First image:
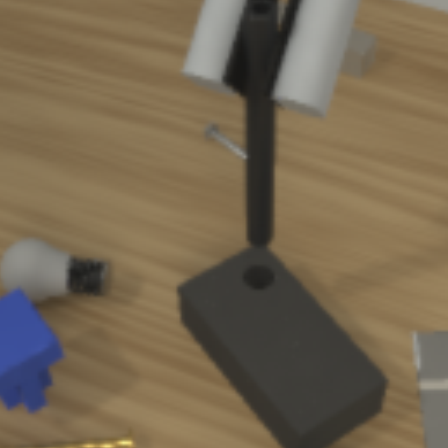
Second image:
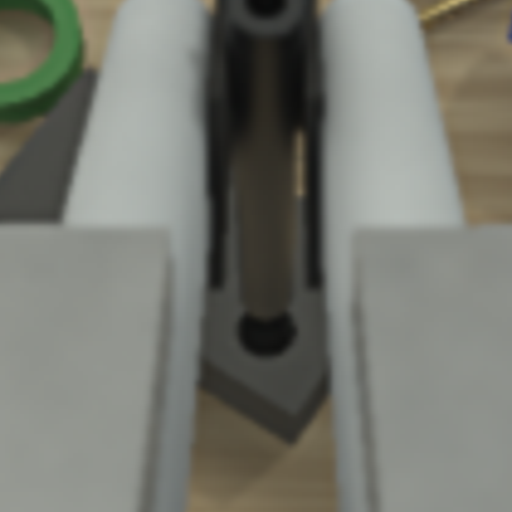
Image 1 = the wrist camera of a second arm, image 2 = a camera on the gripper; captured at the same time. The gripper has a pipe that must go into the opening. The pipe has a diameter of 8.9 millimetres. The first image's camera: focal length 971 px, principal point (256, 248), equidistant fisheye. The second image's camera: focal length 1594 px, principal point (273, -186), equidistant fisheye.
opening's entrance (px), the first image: (258, 277)
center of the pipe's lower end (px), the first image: (259, 236)
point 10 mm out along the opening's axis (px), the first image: (258, 259)
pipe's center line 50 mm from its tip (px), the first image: (260, 126)
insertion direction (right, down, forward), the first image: [-0.01, 0.62, 0.78]
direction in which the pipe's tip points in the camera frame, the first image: [0.00, 0.62, 0.78]
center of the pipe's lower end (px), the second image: (266, 292)
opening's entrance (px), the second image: (266, 330)
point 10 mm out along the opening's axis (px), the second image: (266, 311)
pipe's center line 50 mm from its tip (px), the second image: (266, 163)
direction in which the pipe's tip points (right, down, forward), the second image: [0.00, 0.61, 0.79]
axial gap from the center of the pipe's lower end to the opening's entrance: 21.1 mm
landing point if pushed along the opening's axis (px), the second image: (266, 334)
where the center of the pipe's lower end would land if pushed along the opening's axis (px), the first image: (259, 275)

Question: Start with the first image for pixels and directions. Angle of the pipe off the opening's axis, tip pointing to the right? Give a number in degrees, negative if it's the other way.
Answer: 0

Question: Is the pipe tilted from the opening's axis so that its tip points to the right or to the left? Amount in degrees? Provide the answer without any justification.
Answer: 0°

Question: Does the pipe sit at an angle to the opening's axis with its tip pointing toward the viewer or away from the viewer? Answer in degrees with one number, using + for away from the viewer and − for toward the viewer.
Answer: 0
